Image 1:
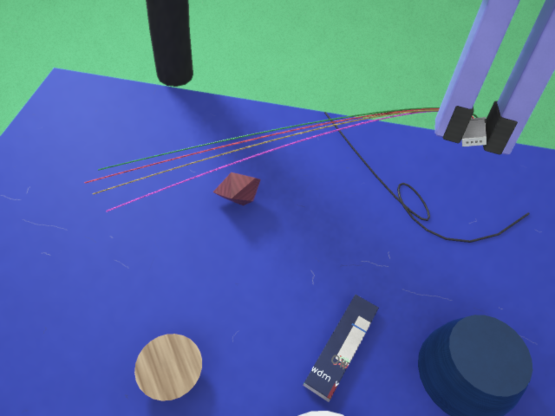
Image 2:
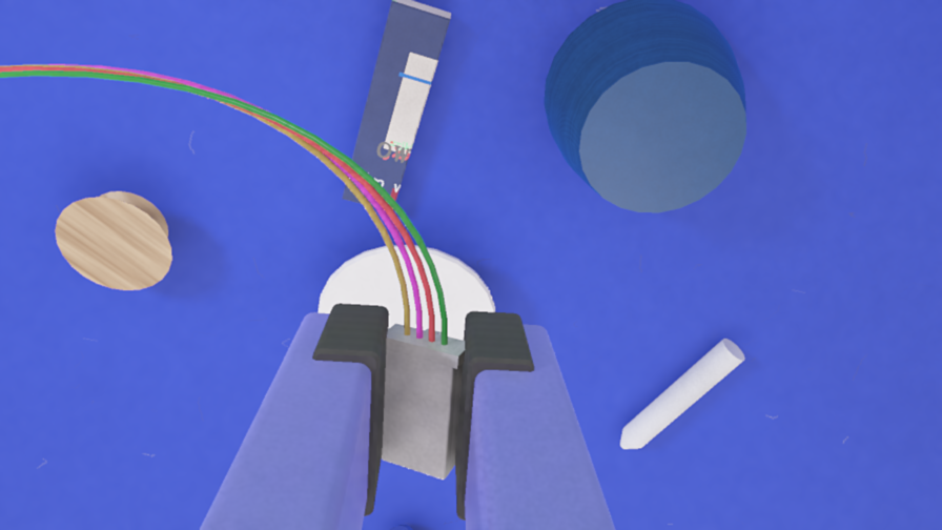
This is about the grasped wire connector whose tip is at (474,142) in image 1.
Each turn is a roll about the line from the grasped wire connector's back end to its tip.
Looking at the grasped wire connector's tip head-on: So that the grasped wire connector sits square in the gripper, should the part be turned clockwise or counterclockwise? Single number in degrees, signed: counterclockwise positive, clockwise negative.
-24
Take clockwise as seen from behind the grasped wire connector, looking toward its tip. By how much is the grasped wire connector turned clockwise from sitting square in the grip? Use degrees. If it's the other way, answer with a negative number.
24
